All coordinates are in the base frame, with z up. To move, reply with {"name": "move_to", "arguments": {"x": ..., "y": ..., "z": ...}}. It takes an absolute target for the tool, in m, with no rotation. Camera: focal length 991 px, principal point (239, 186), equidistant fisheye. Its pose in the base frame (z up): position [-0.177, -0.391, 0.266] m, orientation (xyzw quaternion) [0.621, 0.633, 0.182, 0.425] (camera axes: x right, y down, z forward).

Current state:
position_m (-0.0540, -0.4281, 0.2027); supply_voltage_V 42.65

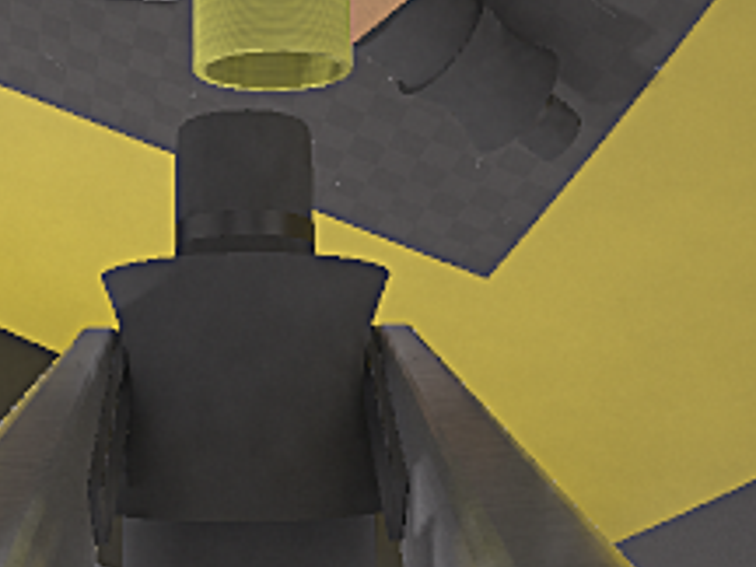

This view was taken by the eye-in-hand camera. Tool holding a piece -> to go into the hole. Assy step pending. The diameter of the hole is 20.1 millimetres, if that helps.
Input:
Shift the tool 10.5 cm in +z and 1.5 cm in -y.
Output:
{"name": "move_to", "arguments": {"x": -0.0540, "y": -0.4431, "z": 0.3077}}
